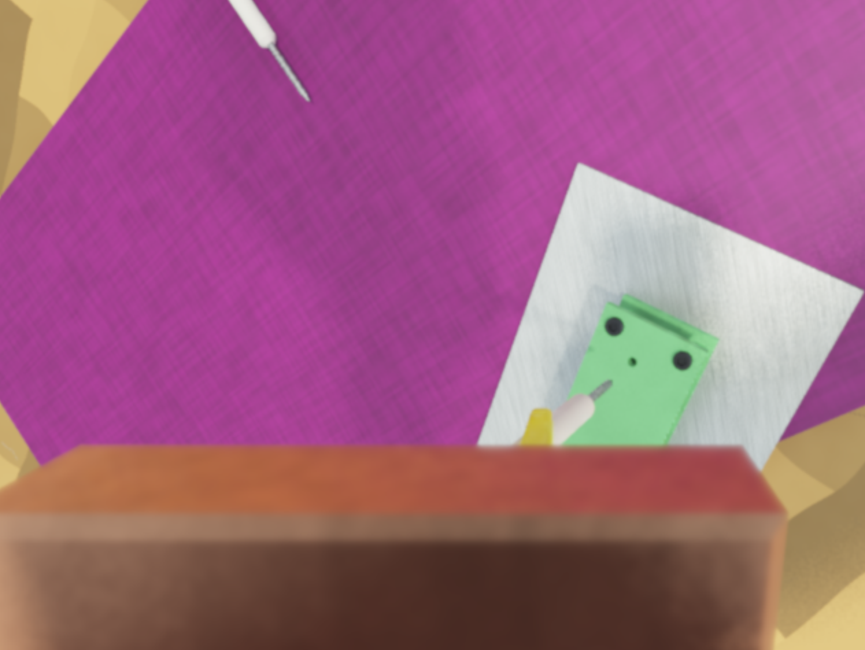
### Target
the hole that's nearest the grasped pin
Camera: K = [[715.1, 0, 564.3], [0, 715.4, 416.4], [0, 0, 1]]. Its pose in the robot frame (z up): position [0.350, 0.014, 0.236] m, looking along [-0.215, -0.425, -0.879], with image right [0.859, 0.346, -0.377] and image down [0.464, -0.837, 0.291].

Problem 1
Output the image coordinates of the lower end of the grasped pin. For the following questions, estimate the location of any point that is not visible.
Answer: [612, 380]

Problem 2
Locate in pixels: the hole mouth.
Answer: [632, 362]

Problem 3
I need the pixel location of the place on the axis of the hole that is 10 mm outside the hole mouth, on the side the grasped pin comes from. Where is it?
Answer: [622, 369]

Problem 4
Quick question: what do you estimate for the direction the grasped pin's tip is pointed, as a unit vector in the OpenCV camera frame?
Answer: [0.35, -0.29, 0.89]

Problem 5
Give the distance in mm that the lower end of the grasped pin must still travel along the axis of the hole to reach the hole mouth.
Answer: 22.7 mm

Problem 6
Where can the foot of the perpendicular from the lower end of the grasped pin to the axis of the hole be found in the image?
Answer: [609, 379]

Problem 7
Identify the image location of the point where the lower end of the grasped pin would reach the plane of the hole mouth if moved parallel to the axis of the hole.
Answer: [635, 362]

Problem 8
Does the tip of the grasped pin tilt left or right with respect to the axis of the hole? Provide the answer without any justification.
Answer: Left

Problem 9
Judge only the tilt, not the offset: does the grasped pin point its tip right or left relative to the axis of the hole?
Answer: Left

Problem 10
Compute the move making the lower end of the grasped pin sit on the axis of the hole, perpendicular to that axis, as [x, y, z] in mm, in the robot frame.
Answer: [-0.9, -0.3, 0.0]

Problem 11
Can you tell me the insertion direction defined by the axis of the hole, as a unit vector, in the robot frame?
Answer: [0.00, 0.00, -1.00]

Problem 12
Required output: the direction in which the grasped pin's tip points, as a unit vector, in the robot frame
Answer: [-0.02, -0.01, -1.00]

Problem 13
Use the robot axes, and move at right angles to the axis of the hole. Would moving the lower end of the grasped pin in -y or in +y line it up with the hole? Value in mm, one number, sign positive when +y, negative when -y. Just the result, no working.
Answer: -0.3
